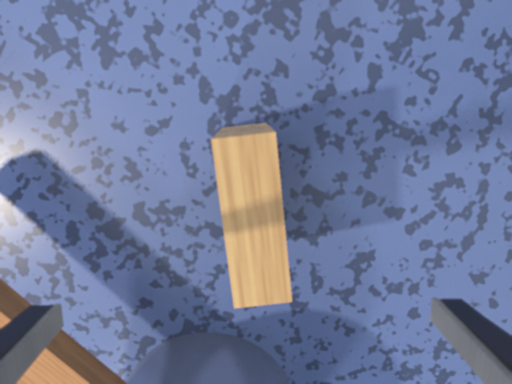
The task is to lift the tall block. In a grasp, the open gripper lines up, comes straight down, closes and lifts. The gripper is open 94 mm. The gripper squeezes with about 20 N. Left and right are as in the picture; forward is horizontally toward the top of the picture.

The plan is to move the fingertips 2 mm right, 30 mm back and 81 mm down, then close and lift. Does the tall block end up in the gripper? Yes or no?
No
